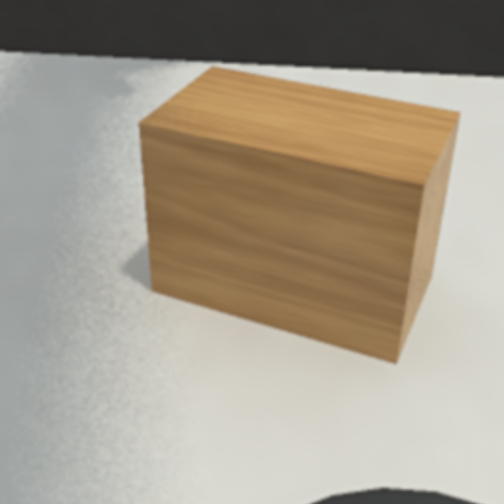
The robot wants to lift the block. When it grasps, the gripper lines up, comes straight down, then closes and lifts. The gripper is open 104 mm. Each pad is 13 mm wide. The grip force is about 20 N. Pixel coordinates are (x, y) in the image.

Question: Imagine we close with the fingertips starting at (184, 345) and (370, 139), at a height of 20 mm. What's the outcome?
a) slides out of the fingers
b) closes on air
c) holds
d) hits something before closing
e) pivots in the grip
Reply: c
